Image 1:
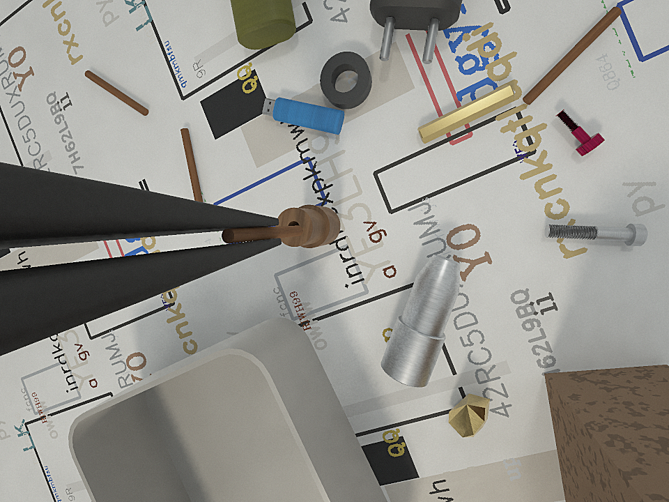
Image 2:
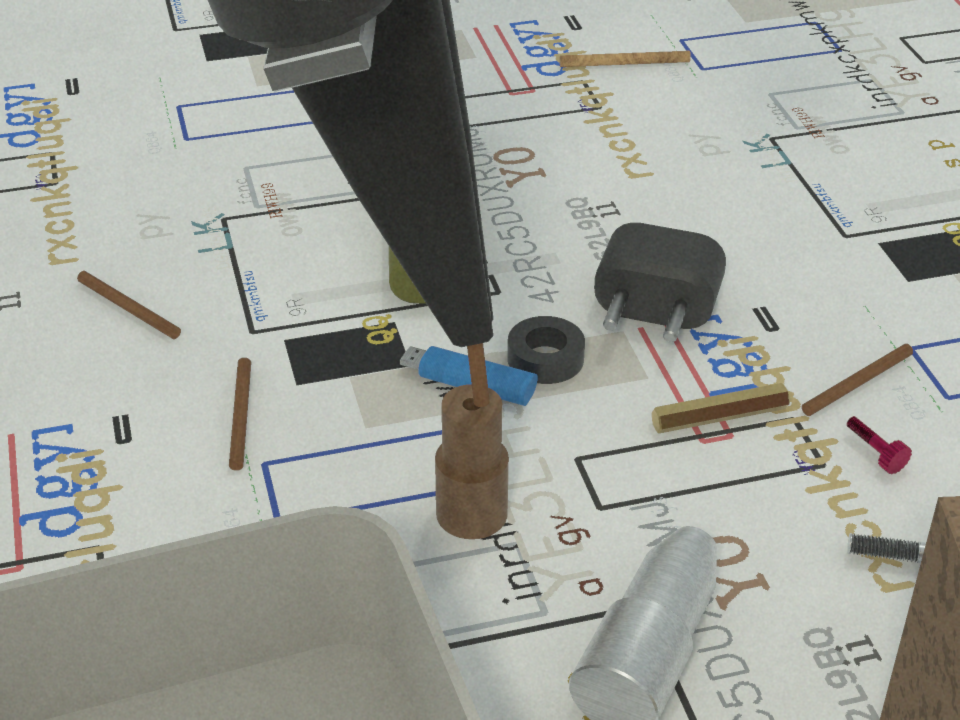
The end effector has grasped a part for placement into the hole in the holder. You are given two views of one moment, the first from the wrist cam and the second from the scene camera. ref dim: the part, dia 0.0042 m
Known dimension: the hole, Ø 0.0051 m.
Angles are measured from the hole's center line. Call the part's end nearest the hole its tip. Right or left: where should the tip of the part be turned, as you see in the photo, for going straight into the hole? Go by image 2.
left
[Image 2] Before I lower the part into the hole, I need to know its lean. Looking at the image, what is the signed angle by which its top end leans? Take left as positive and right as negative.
5°
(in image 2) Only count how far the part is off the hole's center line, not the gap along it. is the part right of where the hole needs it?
yes
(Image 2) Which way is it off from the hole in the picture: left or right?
Right
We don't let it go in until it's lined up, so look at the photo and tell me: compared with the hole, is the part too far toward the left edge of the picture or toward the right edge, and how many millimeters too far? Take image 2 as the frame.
Toward the right edge, 2.6 mm
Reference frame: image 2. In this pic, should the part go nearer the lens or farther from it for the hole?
Farther
